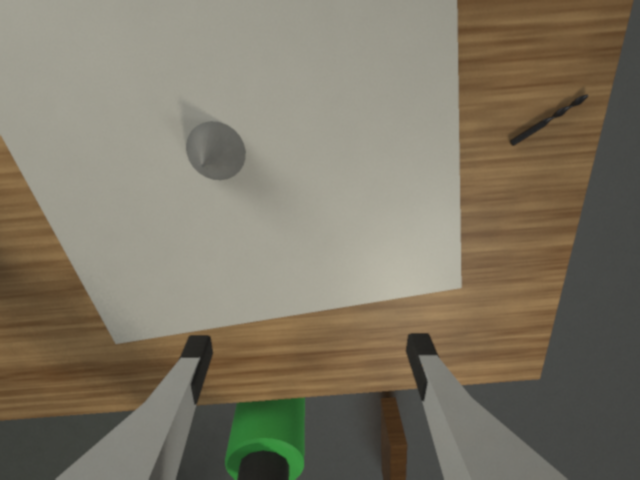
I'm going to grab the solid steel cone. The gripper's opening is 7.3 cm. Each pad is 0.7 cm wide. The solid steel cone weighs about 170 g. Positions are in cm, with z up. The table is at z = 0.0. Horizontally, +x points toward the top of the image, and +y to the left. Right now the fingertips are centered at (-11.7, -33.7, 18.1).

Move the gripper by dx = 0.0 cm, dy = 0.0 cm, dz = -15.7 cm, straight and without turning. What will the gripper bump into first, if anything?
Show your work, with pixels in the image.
Path of the gripper's tip: (310, 343) to (309, 198)
Height above the table: 18.1 cm to 2.3 cm
Nothing is in the way.
Answer: Nothing

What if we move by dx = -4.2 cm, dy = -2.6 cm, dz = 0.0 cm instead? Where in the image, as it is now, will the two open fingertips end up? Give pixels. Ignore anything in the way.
(287, 419) and (456, 417)

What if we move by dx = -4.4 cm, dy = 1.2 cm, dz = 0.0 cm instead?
(196, 424) and (367, 422)

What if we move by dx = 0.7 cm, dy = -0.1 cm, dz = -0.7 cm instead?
(218, 317) and (407, 316)

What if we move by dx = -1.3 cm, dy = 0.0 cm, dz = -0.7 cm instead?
(220, 355) and (399, 354)
